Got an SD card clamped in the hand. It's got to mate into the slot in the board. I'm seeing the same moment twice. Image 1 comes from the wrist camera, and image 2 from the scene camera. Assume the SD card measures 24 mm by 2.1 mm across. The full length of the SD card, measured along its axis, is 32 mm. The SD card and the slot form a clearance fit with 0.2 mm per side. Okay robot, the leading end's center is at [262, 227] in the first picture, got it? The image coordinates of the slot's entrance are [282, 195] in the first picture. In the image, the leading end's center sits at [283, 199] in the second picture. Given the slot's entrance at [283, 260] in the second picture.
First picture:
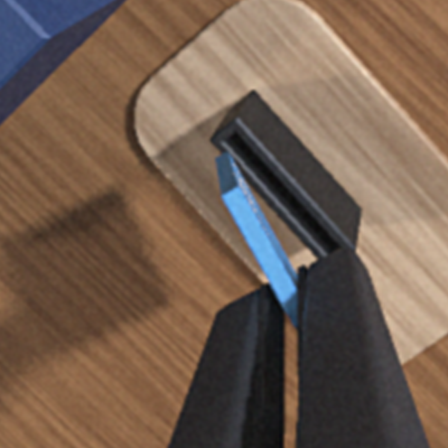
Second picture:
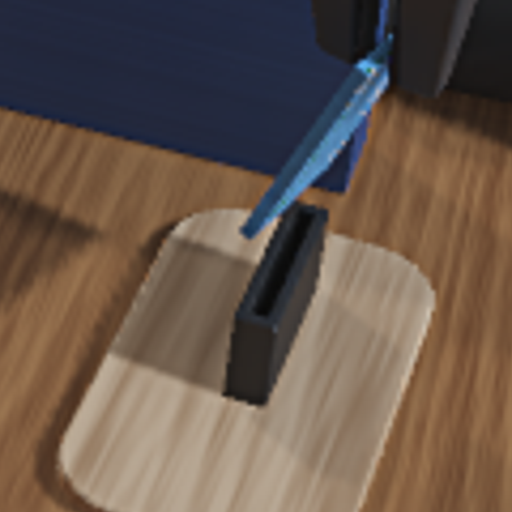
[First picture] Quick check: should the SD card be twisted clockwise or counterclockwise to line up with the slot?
counterclockwise
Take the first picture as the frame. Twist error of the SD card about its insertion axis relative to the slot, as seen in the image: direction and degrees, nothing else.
clockwise 12.4°
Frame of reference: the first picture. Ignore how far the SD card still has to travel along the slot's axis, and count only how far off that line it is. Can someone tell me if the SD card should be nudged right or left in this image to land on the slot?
It should be nudged right.
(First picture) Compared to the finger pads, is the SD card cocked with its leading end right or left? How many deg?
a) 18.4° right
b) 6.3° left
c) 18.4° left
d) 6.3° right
c
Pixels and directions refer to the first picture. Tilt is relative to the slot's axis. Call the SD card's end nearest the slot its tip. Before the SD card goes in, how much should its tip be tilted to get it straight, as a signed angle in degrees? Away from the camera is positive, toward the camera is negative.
-20.4°
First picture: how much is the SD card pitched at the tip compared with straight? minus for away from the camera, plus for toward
-20.4°
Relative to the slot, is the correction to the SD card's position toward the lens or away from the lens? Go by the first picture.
Toward the lens
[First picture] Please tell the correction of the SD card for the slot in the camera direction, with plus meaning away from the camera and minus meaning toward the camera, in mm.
-1 mm
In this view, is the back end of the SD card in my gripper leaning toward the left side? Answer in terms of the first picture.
No
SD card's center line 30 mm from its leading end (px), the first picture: [283, 286]
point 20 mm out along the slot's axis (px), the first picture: [257, 263]
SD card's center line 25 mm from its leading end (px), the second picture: [373, 73]
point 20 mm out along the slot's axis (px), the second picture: [301, 140]
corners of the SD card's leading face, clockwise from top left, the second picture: [237, 231], [314, 159], [325, 169], [250, 242]
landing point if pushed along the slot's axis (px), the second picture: [274, 255]
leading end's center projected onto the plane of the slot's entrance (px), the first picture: [273, 198]
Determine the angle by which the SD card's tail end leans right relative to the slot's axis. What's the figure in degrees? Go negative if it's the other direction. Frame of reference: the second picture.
22.0
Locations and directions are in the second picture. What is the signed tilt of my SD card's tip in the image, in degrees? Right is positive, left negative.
-22.0°
